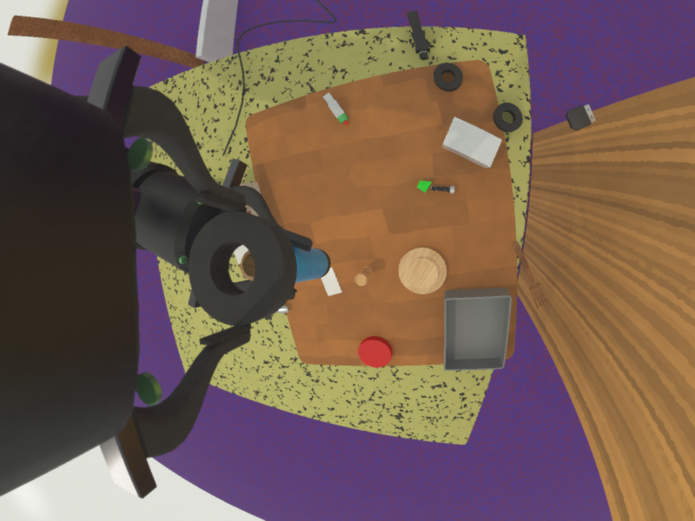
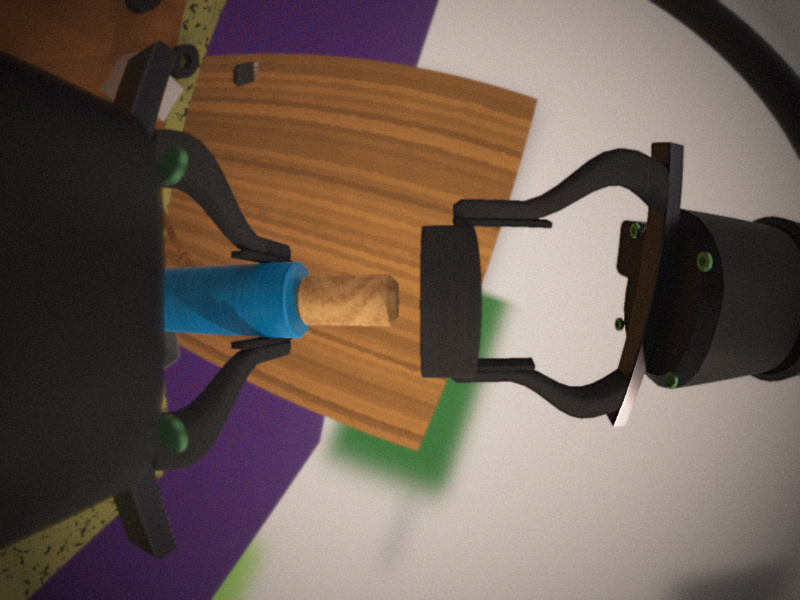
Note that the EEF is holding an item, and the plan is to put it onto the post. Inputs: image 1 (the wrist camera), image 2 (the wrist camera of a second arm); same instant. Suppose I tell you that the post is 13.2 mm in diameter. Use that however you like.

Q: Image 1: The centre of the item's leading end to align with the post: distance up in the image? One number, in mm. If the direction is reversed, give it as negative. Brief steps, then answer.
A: Leading end at (248, 268), post at (252, 264)
Gap along the axis ≈ 6.3 mm
Pushed straight on, it lands at (256, 267)
Its miss has a component of 3.0 px down in the image
Scale that way ≈ 2.53 px/mm
Offset = 3.0 / 2.53 = 1.2 mm
Answer: 1.2
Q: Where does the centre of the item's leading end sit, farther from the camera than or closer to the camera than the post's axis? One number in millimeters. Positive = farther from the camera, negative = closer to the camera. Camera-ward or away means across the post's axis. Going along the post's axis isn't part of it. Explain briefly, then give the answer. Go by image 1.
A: Image 1: leading end at (248, 268), post at (252, 264)
Image 2: leading end at (422, 301), post at (397, 300)
Let g be the gap along the axis, d the offset away from image 1's camera, and s the offset downward in image 1
s ≈ 1.2 mm
In image 1 it looks 1.3 mm out along the axis: 0.47 g + 0.88 d - 0.01 s = 1.3
In image 2 it looks 6.5 mm out along the axis: 0.99 g - 0.1 d + 0.04 s = 6.5
Solving: g = 6.3 mm, d = -1.9 mm
Answer: -1.9
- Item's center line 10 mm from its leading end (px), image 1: (235, 268)
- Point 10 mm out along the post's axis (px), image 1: (239, 265)
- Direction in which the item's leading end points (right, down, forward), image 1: [0.17, 0.00, 0.99]
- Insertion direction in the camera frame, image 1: [0.17, 0.00, 0.99]
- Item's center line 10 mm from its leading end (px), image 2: (461, 301)
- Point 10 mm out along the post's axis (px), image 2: (437, 300)
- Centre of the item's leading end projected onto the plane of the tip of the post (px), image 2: (398, 301)
